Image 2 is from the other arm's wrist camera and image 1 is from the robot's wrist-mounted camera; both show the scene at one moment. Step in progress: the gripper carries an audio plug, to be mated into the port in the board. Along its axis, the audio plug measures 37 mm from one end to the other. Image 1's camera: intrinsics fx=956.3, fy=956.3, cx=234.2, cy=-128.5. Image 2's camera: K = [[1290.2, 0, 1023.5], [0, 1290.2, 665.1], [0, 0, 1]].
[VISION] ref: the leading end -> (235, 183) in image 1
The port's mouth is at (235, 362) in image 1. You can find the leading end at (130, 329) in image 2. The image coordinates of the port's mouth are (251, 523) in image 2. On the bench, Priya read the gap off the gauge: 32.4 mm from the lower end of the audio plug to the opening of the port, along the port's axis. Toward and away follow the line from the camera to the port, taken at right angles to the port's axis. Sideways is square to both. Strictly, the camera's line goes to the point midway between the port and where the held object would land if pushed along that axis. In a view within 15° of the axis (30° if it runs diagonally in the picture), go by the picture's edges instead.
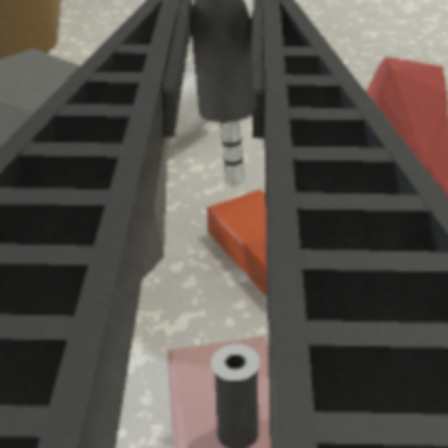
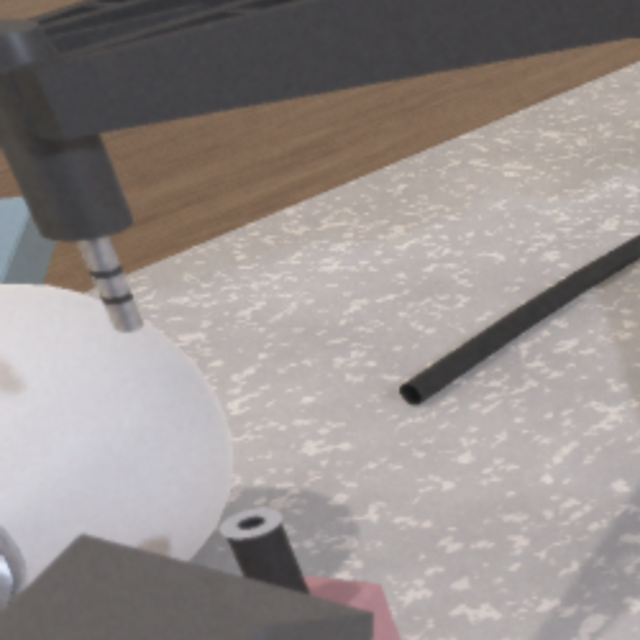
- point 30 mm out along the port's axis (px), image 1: (229, 210)
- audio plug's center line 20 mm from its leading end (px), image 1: (225, 76)
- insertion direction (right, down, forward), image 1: [0.03, 0.97, 0.23]
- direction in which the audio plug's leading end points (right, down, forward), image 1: [0.09, 0.97, 0.21]
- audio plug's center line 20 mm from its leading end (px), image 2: (66, 177)
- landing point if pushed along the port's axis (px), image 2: (222, 537)
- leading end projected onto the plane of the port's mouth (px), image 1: (241, 343)
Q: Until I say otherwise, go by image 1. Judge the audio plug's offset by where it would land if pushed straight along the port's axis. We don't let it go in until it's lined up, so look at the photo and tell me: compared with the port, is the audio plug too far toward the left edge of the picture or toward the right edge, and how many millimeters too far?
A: Toward the right edge, 1 mm
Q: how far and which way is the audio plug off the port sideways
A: 1 mm right
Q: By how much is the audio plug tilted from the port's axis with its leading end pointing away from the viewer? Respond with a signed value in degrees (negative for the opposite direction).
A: -1
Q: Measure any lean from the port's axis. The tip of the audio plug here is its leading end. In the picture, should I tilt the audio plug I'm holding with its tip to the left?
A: Yes
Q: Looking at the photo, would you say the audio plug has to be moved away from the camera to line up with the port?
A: No
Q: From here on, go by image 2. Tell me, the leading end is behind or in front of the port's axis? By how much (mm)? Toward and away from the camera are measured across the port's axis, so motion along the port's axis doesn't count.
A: 2 mm in front
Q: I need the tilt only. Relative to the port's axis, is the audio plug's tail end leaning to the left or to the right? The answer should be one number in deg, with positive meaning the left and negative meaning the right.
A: -1
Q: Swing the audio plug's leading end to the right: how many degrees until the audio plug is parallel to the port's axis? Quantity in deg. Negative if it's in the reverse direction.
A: 1
